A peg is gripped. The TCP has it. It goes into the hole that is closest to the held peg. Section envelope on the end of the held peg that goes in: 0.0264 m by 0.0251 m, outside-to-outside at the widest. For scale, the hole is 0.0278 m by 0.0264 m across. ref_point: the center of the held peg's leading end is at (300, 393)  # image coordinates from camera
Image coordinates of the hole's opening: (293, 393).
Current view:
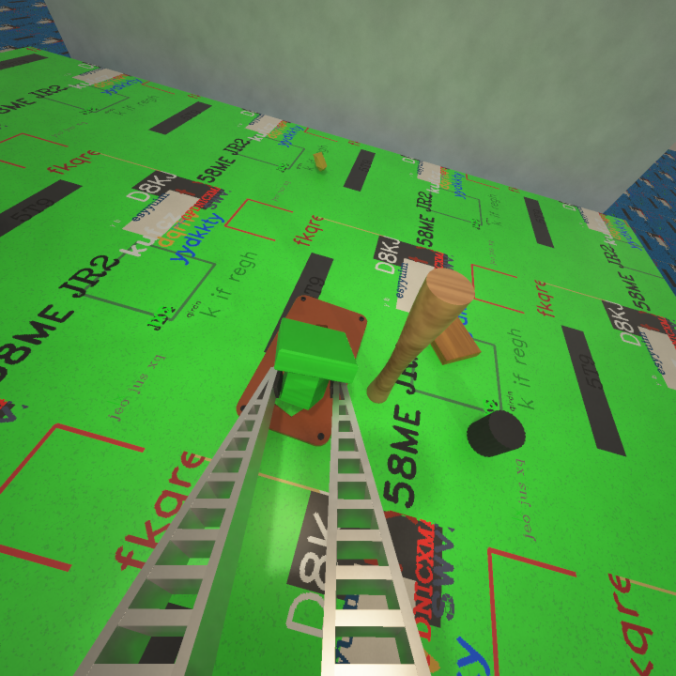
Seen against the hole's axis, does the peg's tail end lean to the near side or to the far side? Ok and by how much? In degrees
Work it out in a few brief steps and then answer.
Lower end at (300, 393)
30 mm back along its center line: (314, 349)
If it were straight, that would be at (301, 370)
The difference has a component of 25.7 px to the far side
At about 1.71 px/mm, that's 25.7 / 1.71 = 15.0 mm
Its tail end leans asin(15.0 / 30) = 30° that way, so its lower end points to the near side
So: Far side, 30°
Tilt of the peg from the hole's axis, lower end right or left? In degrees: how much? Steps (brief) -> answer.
Lower end at (300, 393)
30 mm back along its center line: (314, 349)
If it were straight, that would be at (301, 370)
The difference has a component of 12.3 px right
At about 1.96 px/mm, that's 12.3 / 1.96 = 6.3 mm
Its tail end leans asin(6.3 / 30) = 12° that way, so its lower end points left
So: Left, 12°
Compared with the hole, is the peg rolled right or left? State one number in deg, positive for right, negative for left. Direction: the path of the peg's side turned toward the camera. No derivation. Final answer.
19
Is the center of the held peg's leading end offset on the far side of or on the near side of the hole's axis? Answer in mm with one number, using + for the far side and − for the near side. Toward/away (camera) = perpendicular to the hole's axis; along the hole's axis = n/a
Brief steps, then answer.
Lower end at (300, 393), hole at (293, 393)
Gap along the axis ≈ 18.5 mm
Pushed straight in, it lands at (299, 404)
Its miss has a component of 10.9 px to the near side
Scale that way ≈ 1.49 px/mm
Offset = 10.9 / 1.49 = 7.3 mm
So: -7.3
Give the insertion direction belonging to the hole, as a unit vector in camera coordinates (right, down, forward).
[-0.16, 0.54, 0.83]
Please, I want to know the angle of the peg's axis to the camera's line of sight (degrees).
54°
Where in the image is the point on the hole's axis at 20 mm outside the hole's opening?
(293, 380)
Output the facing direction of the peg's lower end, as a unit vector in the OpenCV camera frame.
[-0.32, 0.86, 0.39]
